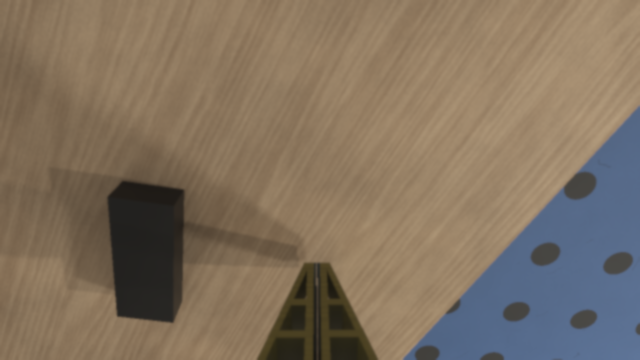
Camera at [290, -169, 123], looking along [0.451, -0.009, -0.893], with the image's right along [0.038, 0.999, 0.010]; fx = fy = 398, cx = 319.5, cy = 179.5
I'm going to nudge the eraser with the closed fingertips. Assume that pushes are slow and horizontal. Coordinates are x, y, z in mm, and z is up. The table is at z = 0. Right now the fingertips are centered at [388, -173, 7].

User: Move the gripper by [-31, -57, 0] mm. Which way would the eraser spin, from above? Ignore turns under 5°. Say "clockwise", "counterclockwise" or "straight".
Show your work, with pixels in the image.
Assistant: The push goes from [316, 272] to [144, 205].
In the image, it goes mostly left.
The center of mass is at [149, 255].
The push's line passes above the center of mass.
Pushing left, above the center of mass, turns it counterclockwise.
Answer: counterclockwise
